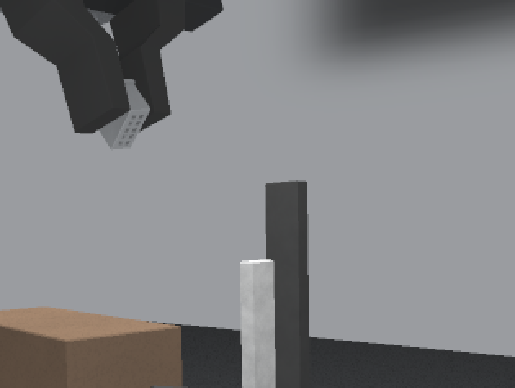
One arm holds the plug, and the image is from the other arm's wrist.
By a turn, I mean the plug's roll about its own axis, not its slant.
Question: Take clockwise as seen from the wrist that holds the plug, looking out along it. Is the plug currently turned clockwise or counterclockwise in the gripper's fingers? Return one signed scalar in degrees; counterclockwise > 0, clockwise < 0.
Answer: -10

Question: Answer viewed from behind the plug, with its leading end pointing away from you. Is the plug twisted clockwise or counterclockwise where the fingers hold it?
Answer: clockwise

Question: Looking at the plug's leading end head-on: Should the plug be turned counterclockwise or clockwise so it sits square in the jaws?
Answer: clockwise

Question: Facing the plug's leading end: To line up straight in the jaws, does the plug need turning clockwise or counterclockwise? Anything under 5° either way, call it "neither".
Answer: clockwise
